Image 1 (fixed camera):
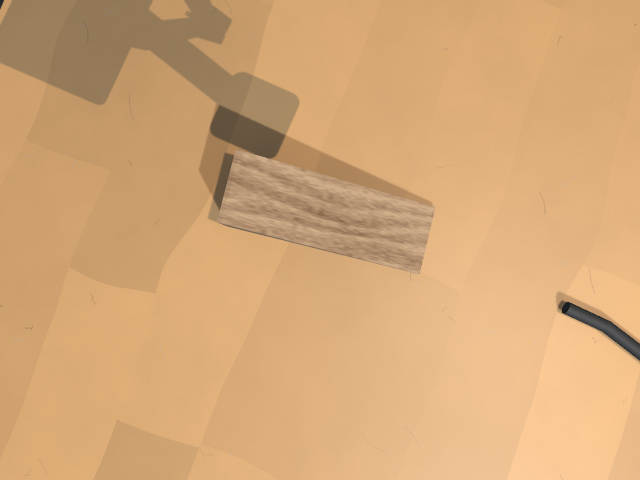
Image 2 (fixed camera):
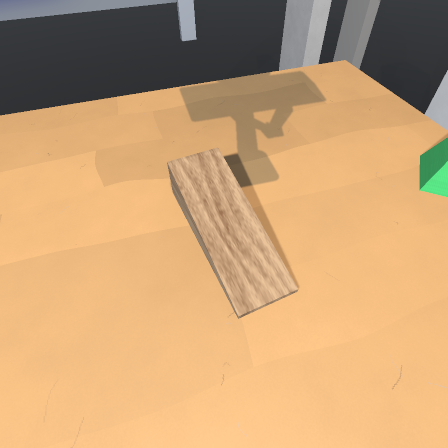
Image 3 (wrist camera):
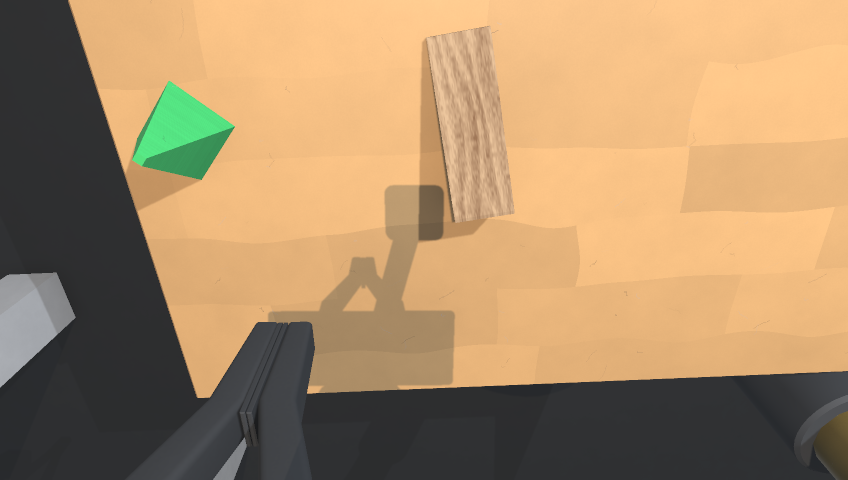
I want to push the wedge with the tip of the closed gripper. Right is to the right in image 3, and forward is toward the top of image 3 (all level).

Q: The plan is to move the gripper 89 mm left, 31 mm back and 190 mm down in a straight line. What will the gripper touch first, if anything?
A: Nothing
